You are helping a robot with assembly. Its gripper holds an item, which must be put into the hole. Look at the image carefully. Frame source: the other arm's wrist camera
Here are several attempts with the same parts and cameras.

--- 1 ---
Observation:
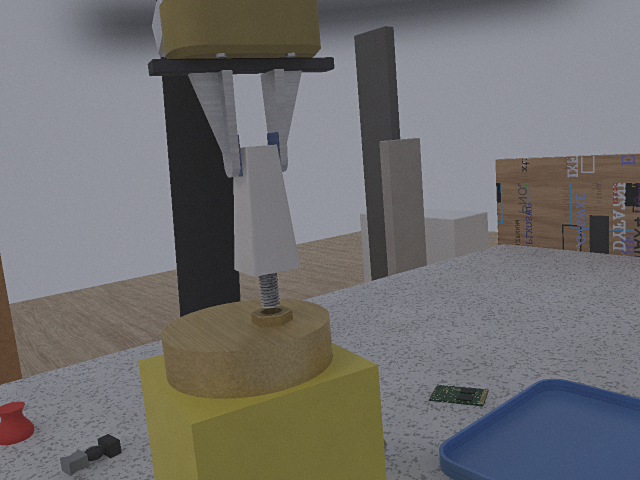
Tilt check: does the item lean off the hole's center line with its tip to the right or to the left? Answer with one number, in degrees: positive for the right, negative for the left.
0
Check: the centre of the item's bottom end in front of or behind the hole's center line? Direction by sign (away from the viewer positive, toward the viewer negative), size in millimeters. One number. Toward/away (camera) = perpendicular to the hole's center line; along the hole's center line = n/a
0.0
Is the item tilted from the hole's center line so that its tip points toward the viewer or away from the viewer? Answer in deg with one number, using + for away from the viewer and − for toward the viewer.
0
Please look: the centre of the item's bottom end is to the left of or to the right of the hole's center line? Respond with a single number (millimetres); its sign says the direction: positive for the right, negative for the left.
0.0
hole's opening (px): (271, 310)
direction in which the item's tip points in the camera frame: [0.08, 0.98, 0.16]

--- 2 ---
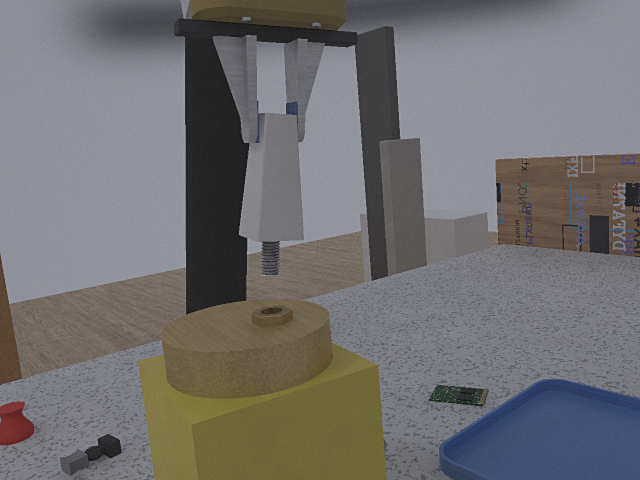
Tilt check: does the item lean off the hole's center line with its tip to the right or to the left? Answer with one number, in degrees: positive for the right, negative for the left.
-7
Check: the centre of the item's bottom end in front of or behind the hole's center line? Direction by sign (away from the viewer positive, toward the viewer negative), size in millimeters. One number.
3.7
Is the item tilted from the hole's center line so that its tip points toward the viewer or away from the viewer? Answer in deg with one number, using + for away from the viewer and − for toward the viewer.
0
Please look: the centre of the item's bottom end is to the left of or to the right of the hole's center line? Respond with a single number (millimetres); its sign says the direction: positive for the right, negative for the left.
1.0
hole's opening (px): (271, 310)
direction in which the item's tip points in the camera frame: [-0.04, 0.99, 0.14]

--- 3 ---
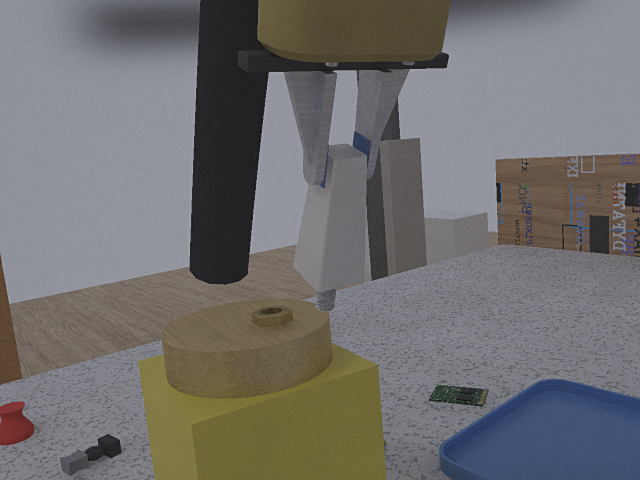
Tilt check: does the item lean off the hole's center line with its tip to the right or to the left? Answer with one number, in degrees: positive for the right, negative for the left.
-8
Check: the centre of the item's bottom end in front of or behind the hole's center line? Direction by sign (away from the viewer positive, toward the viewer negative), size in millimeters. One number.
-11.2
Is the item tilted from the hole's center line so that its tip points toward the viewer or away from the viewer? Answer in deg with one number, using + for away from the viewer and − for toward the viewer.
20
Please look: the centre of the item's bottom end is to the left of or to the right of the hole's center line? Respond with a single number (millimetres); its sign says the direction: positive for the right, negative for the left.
26.9
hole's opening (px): (271, 310)
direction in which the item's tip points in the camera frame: [-0.08, 0.88, 0.47]

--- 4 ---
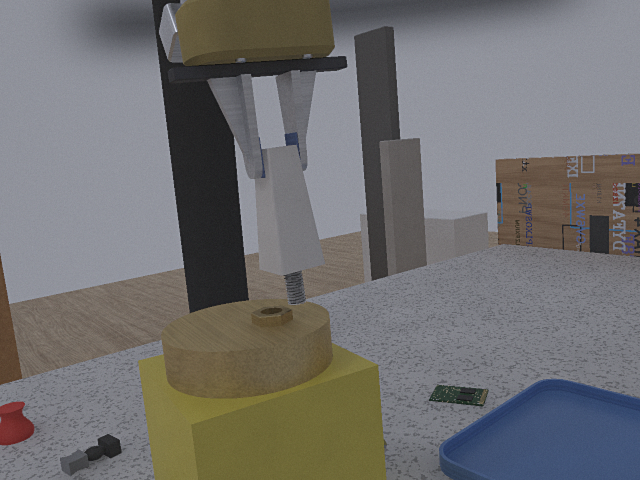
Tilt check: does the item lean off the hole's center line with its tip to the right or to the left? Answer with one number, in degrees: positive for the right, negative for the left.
3
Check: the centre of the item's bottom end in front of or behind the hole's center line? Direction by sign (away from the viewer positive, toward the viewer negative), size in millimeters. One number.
5.1
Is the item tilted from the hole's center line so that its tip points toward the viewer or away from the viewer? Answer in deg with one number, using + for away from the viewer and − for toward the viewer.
1
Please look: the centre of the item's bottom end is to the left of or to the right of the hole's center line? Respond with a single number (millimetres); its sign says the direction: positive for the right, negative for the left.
13.7
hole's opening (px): (271, 310)
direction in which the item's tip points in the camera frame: [0.13, 0.98, 0.18]

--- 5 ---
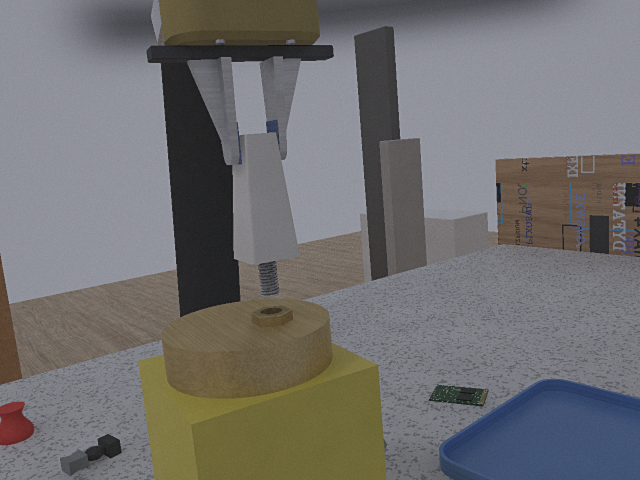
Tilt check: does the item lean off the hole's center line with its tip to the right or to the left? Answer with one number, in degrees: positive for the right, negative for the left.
0
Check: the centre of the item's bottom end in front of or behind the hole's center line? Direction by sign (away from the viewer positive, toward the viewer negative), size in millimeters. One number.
0.1
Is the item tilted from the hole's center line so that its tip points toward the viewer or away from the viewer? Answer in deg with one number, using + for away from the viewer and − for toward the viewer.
0
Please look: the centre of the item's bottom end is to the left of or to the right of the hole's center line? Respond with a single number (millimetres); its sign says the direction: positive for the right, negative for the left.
0.2
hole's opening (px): (271, 310)
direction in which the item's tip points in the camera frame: [0.08, 0.98, 0.16]

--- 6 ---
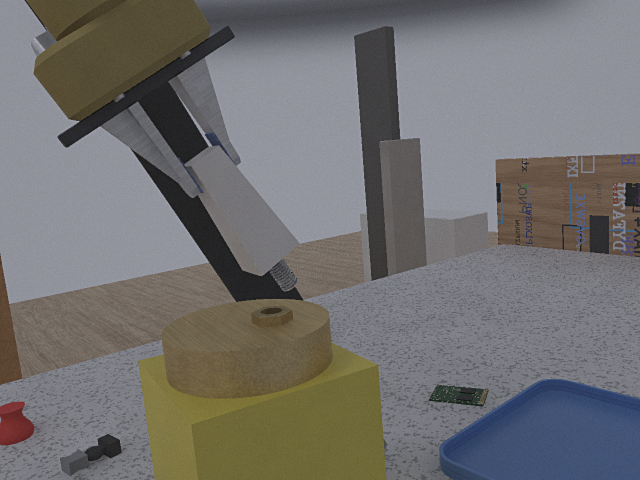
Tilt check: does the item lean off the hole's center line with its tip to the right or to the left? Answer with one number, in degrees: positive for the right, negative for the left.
27
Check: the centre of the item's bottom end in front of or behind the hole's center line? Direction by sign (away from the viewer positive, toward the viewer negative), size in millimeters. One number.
5.3
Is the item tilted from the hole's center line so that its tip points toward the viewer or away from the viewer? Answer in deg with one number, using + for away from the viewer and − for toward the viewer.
13
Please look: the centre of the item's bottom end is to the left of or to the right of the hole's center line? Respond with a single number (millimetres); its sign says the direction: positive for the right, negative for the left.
11.1
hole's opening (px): (271, 310)
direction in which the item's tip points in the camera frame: [0.51, 0.78, 0.36]

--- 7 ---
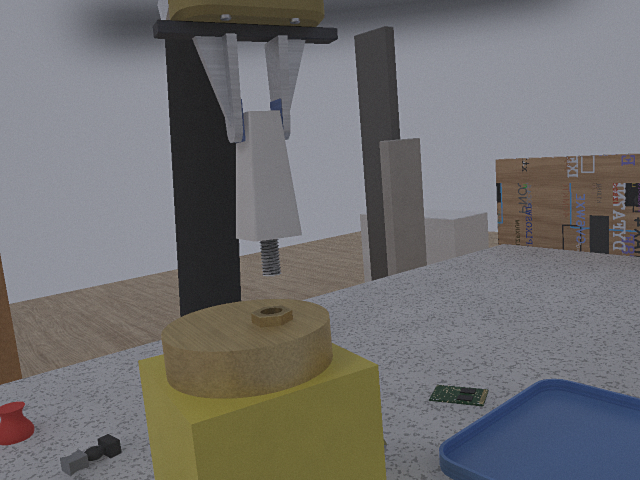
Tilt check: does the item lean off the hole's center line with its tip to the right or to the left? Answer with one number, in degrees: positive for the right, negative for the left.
-1
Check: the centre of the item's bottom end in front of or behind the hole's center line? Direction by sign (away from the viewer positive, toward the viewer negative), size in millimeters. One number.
-0.7
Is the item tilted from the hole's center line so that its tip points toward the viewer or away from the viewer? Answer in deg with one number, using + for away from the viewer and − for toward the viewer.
-2
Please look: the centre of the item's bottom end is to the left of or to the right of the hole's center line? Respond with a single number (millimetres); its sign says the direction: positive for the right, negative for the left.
2.1
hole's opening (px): (271, 310)
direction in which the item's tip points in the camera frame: [0.08, 0.99, 0.12]

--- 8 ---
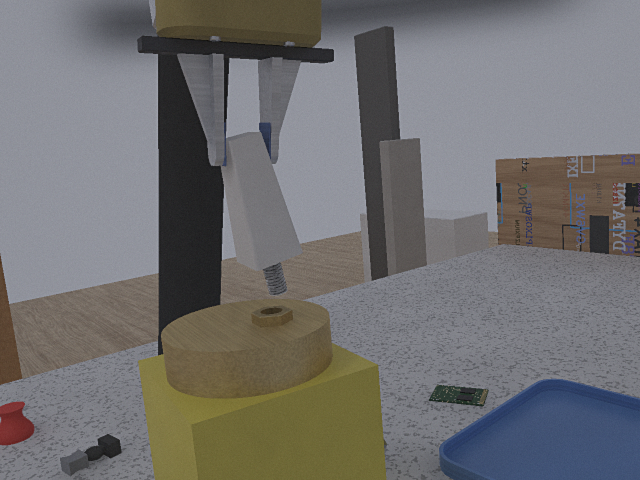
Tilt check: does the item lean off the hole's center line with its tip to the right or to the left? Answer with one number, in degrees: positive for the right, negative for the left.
8
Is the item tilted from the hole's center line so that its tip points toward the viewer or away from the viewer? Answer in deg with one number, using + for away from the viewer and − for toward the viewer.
8
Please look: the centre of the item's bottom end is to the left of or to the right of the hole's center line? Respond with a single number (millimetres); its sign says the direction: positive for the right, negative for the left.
4.6
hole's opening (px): (271, 310)
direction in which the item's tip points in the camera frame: [0.21, 0.93, 0.30]
